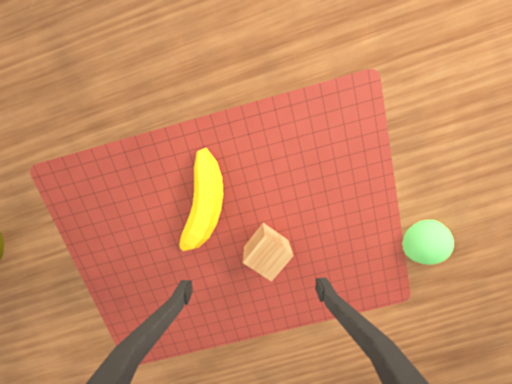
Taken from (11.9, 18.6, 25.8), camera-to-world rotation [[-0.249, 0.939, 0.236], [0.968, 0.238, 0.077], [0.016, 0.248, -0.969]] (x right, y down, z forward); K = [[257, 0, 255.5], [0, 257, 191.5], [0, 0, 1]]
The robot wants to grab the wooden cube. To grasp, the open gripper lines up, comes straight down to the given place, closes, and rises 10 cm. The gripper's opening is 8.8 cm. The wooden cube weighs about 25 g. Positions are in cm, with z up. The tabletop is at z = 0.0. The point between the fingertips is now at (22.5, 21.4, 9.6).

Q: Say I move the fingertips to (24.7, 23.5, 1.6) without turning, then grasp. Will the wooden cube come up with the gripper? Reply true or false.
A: false

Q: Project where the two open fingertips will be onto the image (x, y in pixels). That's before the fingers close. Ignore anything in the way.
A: (225, 261) and (309, 260)

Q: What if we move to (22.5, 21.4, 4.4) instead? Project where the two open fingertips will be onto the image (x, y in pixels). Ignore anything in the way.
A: (205, 251) and (301, 249)

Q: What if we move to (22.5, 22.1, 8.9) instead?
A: (203, 281) and (321, 279)
